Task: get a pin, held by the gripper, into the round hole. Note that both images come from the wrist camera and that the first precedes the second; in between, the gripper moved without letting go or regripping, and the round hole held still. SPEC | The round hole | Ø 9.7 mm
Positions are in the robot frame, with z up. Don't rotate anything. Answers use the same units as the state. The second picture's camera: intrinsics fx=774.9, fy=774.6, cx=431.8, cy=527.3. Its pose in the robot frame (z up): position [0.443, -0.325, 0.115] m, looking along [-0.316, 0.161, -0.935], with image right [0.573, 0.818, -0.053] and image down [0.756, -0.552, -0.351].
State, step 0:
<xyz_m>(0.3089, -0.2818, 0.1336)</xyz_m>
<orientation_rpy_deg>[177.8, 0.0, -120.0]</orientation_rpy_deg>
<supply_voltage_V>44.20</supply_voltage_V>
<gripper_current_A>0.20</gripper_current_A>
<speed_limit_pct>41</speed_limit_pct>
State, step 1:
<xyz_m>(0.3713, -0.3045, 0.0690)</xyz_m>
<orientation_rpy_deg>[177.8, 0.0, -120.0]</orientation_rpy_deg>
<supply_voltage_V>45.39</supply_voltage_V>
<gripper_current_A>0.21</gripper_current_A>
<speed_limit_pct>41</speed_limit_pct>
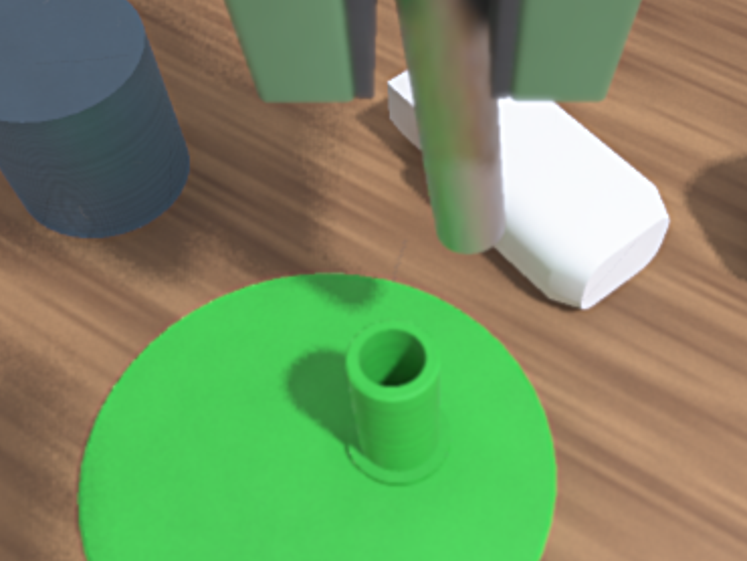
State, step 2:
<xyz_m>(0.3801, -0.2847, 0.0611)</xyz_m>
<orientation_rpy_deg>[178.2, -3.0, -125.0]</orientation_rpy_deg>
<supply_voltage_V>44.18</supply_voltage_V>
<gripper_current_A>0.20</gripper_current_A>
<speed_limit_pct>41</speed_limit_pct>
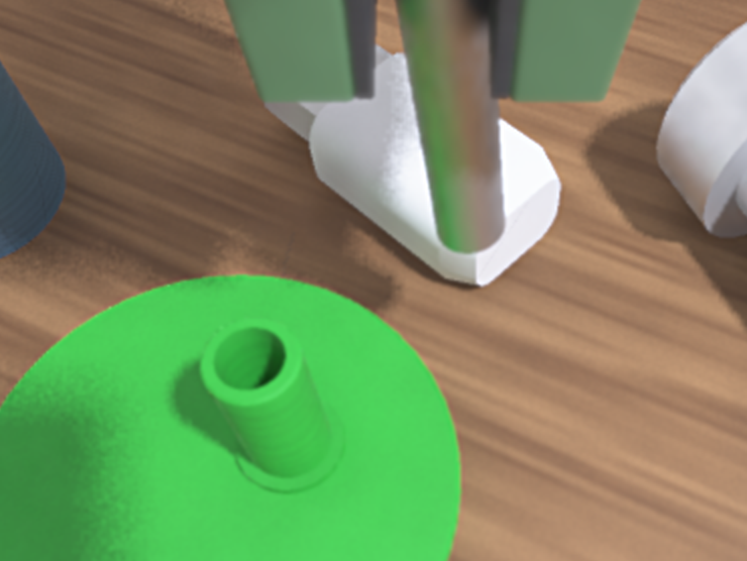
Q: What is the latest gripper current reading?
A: 0.20 A

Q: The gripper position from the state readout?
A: (0.3801, -0.2847, 0.0611)

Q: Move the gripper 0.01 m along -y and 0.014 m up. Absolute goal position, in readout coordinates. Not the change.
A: (0.3801, -0.2947, 0.0751)
